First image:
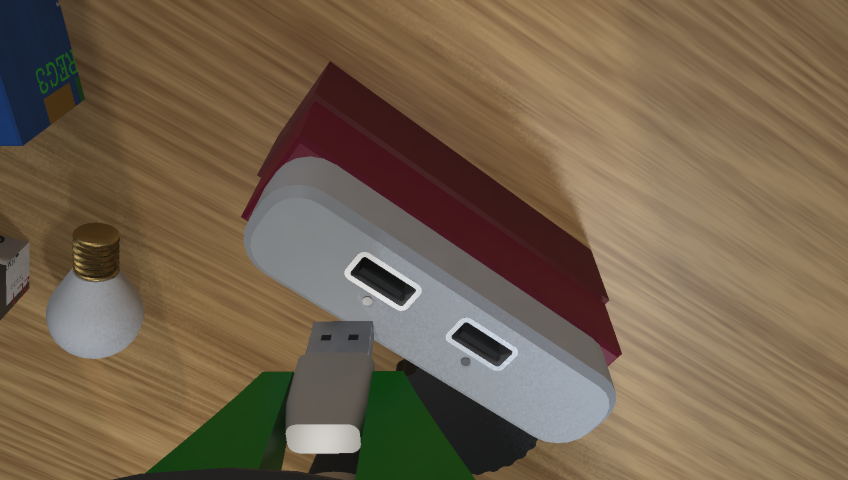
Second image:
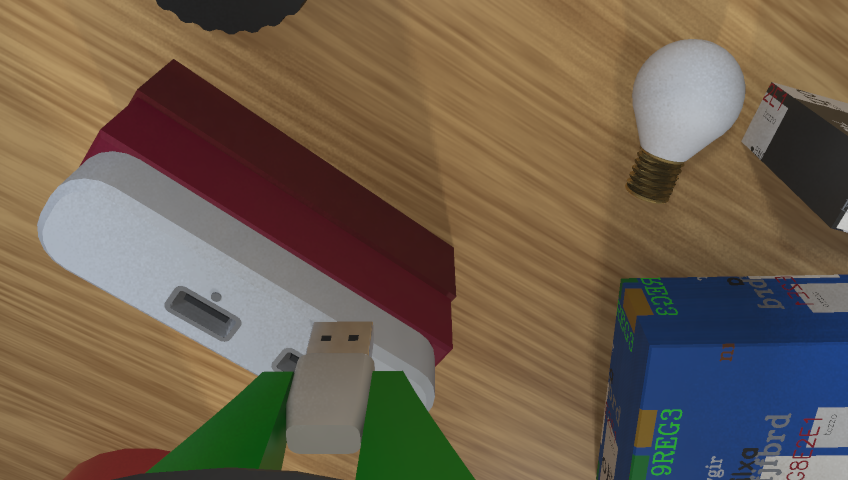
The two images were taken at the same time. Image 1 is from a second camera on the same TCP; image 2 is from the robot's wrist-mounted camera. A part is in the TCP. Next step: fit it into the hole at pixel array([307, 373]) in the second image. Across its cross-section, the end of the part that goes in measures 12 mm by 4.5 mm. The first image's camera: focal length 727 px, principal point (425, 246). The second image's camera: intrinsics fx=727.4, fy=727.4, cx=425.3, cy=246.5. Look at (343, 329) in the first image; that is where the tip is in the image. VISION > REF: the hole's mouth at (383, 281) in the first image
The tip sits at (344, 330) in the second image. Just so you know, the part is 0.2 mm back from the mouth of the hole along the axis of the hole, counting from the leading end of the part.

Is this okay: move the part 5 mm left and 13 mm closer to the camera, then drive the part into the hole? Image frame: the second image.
Not yet. That move goes the wrong way. Roll the part 38° clockwise, as seen from its back end. Move the part 5 mm left and 13 mm farther from the camera. Then guide it straight in.
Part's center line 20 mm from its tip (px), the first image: (331, 396)
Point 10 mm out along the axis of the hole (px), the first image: (379, 311)
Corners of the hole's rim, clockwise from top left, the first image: (364, 255), (417, 289), (401, 307), (348, 273)
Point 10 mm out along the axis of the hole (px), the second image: (300, 406)
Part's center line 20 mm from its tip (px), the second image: (331, 396)
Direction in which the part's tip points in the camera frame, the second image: [0.01, -0.49, 0.87]
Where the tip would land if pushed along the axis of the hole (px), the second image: (344, 329)
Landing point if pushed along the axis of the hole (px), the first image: (344, 329)

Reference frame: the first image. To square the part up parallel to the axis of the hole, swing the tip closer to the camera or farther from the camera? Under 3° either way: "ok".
ok
